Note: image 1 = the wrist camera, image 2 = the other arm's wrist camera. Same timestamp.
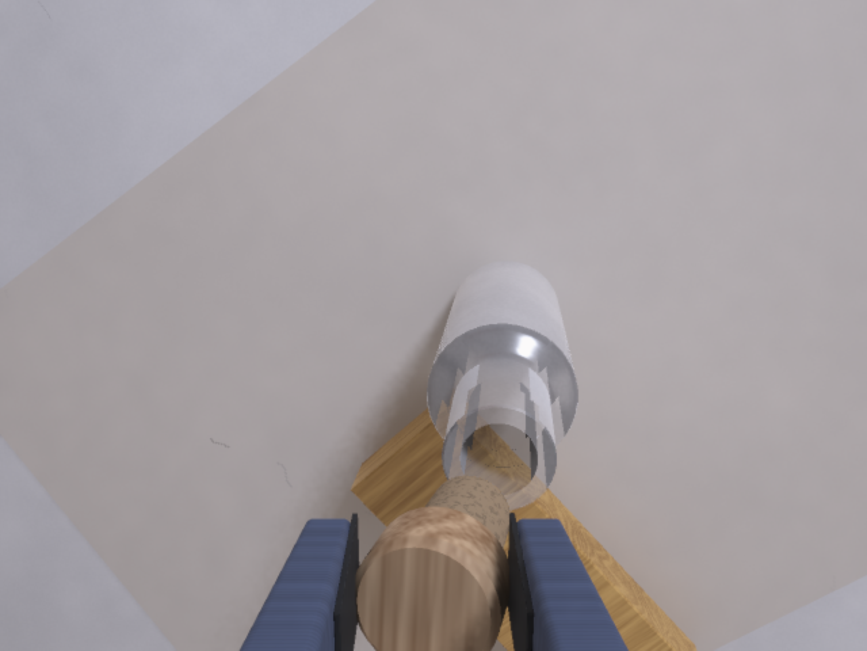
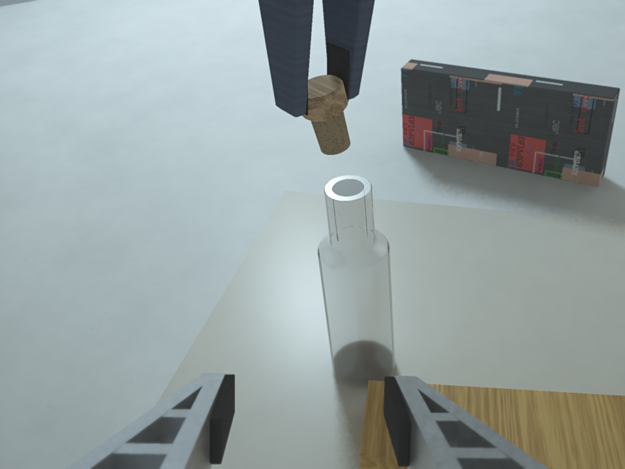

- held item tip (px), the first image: (470, 514)
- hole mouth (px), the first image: (498, 459)
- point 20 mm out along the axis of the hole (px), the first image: (496, 514)
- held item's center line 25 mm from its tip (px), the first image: (427, 602)
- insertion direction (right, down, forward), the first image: [0.10, -0.25, 0.96]
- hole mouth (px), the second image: (347, 187)
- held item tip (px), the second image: (335, 146)
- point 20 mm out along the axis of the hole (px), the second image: (344, 145)
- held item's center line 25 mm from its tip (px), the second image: (320, 91)
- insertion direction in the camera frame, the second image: [0.11, 0.79, 0.60]
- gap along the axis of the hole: 21 mm
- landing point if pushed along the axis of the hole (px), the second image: (339, 190)
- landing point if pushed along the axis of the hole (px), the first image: (476, 455)

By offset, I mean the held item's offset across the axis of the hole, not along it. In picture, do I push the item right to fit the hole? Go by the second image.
Yes

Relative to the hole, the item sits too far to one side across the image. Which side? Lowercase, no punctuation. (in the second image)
left

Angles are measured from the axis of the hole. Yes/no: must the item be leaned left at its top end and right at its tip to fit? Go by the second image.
no

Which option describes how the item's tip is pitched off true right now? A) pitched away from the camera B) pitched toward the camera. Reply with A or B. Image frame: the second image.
A

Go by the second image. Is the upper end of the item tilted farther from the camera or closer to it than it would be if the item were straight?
closer

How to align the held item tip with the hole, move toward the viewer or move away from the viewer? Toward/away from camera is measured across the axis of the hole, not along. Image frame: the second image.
away

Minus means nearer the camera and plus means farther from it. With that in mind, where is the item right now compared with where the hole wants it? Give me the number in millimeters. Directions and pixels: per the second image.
-2 mm
